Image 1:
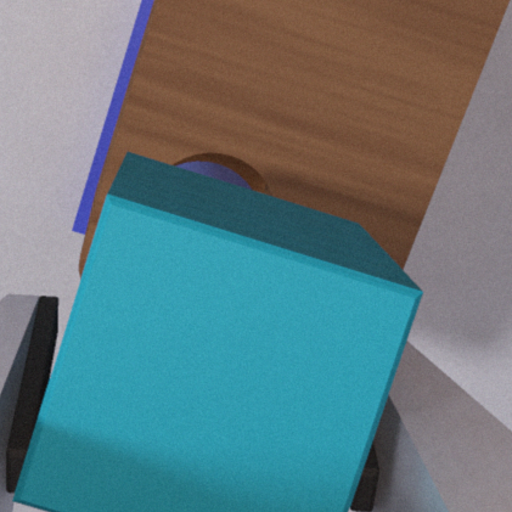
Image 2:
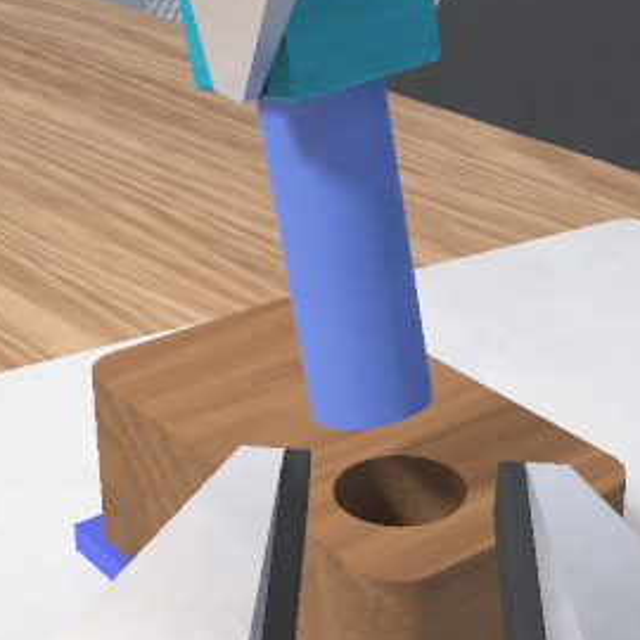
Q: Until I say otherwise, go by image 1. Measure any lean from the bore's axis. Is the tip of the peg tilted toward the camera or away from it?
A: away
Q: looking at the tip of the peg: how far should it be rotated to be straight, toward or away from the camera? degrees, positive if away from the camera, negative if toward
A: -11°
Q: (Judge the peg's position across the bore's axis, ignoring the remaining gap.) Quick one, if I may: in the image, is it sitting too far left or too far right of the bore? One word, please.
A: left
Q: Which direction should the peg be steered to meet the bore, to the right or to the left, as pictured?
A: It should be steered to the right.
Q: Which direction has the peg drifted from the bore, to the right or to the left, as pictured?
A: It has drifted to the left.
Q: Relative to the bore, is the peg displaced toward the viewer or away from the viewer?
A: Toward the viewer
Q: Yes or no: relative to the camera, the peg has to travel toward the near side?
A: No
